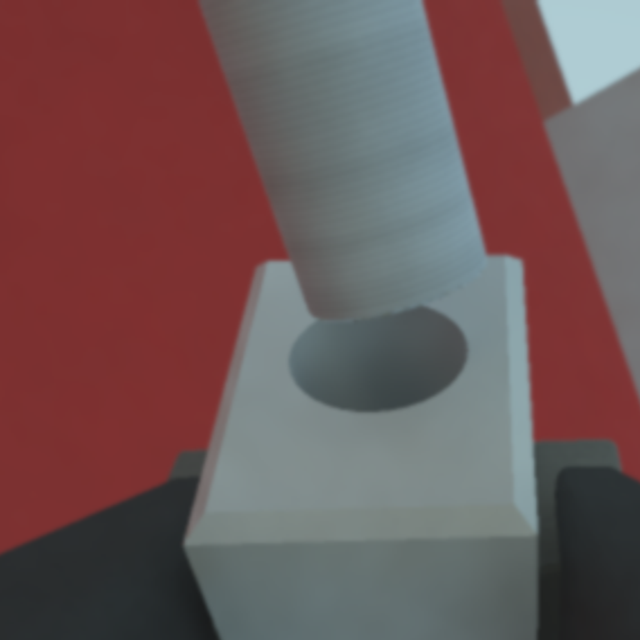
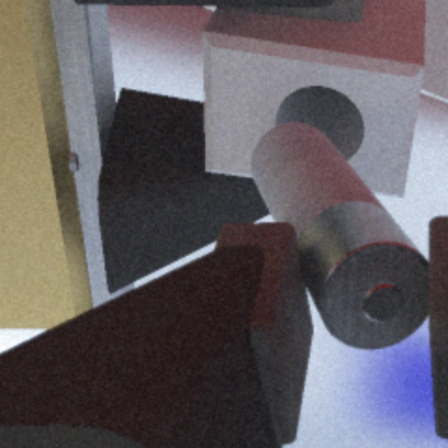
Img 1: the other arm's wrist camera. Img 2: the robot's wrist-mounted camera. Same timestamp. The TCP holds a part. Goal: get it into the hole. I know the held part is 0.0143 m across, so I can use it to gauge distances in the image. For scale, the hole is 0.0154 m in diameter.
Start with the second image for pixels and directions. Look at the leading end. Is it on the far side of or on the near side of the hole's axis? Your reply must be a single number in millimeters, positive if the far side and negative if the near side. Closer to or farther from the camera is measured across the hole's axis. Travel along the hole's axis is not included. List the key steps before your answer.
The second image: leading end at (294, 163), hole at (320, 127)
The first image: leading end at (399, 289), hole at (378, 353)
Let g be the gap along the axis, d the offset away from the second image's camera, and s the offset to the right in the second image
s ≈ -2.8 mm
In the second image it looks 6.8 mm out along the axis: 0.47 g + 0.88 d + 0.02 s = 6.8
In the first image it looks 4.6 mm out along the axis: 0.8 g - 0.18 d + 0.58 s = 4.6
Solving: g = 8.5 mm, d = 3.2 mm
Final answer: 3.2
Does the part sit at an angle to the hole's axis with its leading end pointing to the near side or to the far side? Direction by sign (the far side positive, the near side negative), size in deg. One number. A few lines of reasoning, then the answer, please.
Leading end at (294, 163)
50 mm back along its center line: (380, 299)
If it were straight, that would be at (241, 372)
The difference has a component of 81.2 px to the near side
At about 6.32 px/mm, that's 81.2 / 6.32 = 12.8 mm
Its rear end leans asin(12.8 / 50) = 15° that way, so its leading end points to the far side
Final answer: 15
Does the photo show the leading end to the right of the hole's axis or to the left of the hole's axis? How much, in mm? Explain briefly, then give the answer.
Leading end at (294, 163), hole at (320, 127)
Gap along the axis ≈ 8.6 mm
Pushed straight in, it lands at (300, 139)
Its miss has a component of 16.7 px left
Scale that way ≈ 5.87 px/mm
Offset = 16.7 / 5.87 = 2.8 mm
Final answer: Left, 2.8 mm
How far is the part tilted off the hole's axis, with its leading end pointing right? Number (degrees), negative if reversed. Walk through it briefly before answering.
Leading end at (294, 163)
50 mm back along its center line: (380, 299)
If it were straight, that would be at (241, 372)
The difference has a component of 115.9 px right
At about 8.55 px/mm, that's 115.9 / 8.55 = 13.6 mm
Its rear end leans asin(13.6 / 50) = 16° that way, so its leading end points left
Final answer: -16
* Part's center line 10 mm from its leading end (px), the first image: (358, 155)
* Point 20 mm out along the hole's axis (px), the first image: (346, 125)
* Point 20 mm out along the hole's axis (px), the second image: (306, 188)
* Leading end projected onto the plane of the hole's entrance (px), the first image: (409, 376)
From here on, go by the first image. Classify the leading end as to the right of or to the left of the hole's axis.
Right
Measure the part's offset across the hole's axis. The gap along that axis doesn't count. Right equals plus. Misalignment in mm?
2.3 mm
